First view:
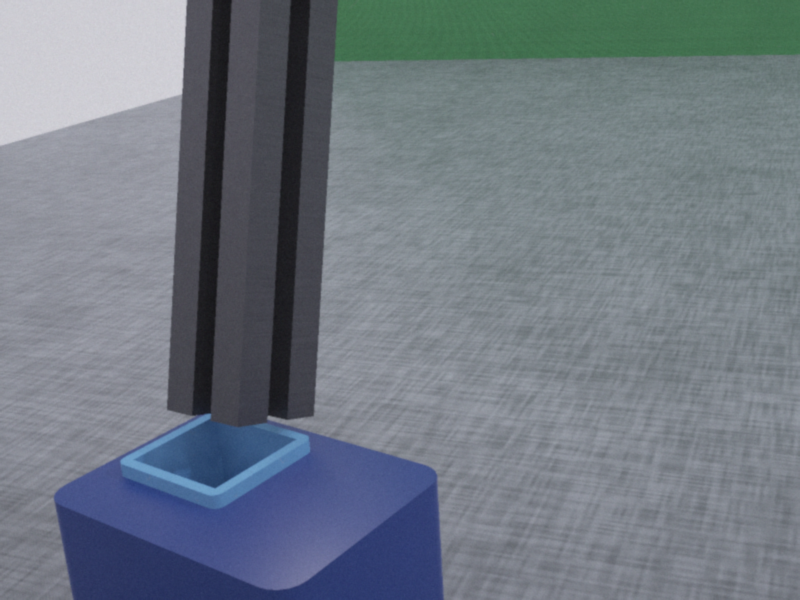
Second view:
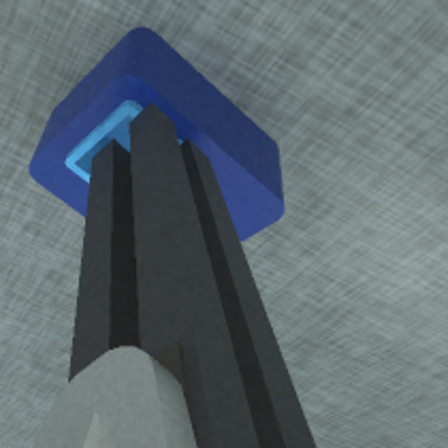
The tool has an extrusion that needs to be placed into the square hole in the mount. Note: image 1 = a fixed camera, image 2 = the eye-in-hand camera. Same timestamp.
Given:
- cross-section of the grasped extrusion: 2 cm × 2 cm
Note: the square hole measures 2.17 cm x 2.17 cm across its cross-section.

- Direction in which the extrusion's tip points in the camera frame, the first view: [-0.06, 1.00, 0.07]

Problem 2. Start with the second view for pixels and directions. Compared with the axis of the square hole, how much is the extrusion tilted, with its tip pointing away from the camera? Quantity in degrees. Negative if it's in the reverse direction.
15.8

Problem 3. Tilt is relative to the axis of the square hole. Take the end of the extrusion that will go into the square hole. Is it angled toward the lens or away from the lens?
Away from the lens
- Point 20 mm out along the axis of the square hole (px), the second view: [120, 217]
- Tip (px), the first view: [240, 413]

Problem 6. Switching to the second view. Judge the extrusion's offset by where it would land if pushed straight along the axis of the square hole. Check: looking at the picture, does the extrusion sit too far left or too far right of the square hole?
Too far right
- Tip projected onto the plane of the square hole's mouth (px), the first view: [243, 432]
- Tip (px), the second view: [150, 157]

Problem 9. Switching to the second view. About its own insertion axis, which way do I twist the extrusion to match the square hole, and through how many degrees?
Counterclockwise, through 2.8 degrees.

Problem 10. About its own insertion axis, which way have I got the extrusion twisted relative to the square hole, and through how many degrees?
Clockwise, through 2.8 degrees.
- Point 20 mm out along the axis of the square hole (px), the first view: [202, 351]

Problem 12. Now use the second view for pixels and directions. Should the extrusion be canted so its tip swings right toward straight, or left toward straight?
Right

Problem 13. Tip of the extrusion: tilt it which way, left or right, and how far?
6.3° to the right
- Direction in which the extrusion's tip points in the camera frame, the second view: [0.05, -0.46, 0.88]
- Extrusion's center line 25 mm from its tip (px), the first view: [247, 284]
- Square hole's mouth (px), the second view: [131, 165]
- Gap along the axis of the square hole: 4.2 mm
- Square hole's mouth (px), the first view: [215, 449]
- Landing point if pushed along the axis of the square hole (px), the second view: [151, 147]

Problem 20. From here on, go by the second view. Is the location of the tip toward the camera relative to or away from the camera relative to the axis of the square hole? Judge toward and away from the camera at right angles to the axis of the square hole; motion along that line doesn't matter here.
Toward

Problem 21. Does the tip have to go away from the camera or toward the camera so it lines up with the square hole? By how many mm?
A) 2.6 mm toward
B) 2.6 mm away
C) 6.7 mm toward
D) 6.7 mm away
D
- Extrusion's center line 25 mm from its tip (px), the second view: [156, 203]

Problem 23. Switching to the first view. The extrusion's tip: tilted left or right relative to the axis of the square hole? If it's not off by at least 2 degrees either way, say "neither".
Left

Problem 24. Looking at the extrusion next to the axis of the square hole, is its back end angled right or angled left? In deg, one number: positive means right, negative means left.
9.9

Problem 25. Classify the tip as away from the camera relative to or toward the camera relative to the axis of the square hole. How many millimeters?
Away, 5.5 mm
